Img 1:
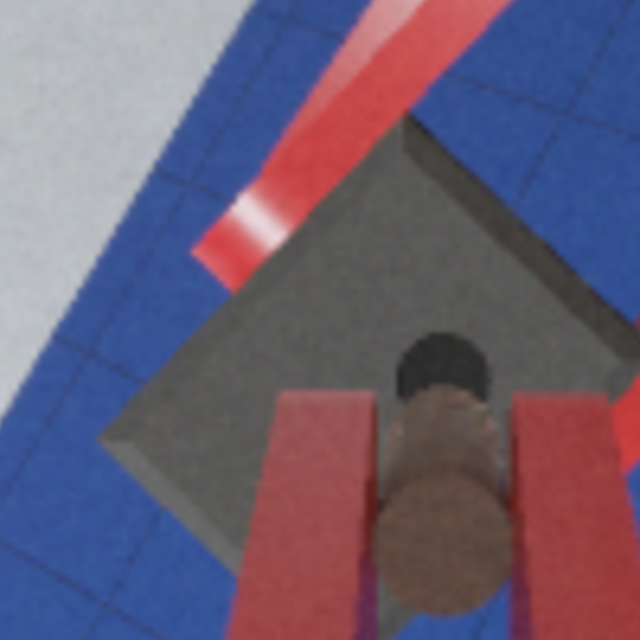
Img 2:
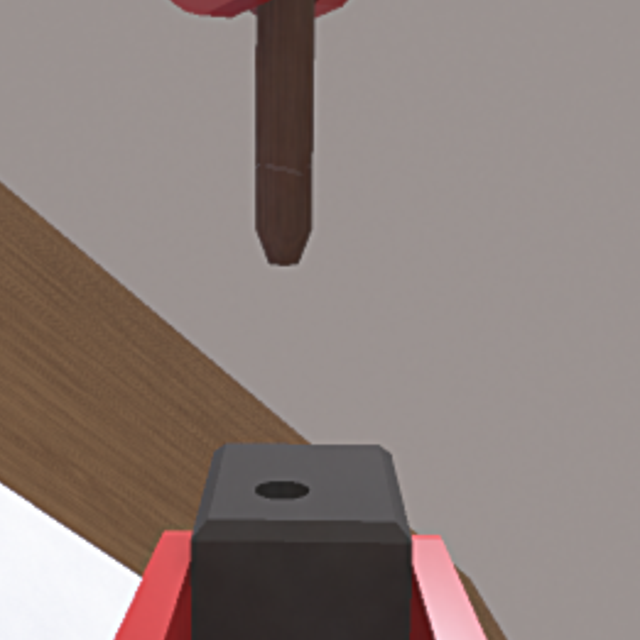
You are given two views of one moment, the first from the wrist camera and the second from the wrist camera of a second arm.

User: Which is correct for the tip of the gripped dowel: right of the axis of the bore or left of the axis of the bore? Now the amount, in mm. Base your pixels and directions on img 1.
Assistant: 0.0 mm
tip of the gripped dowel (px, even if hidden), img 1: (443, 434)
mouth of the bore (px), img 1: (443, 380)
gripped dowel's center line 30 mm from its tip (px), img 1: (443, 513)
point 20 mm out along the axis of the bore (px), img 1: (443, 416)
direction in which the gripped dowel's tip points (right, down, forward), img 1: [0.03, 0.07, 1.00]
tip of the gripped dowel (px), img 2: (283, 263)
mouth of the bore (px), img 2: (282, 490)
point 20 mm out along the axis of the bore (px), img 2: (283, 332)
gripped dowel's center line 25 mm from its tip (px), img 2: (285, 44)
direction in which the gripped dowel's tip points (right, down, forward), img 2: [-0.01, 0.97, 0.22]
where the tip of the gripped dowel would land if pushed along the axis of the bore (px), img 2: (281, 490)
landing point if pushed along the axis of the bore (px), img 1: (443, 381)
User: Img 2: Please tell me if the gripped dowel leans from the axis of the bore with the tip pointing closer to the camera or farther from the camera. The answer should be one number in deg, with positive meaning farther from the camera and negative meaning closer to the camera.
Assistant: 0
